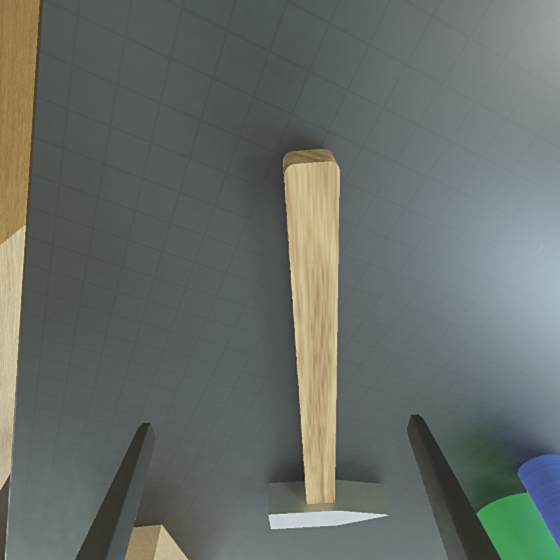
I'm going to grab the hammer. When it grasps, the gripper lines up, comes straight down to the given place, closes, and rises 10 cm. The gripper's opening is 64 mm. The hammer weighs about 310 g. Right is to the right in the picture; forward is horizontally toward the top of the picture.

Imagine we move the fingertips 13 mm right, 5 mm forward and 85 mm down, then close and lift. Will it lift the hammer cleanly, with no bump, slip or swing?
No.
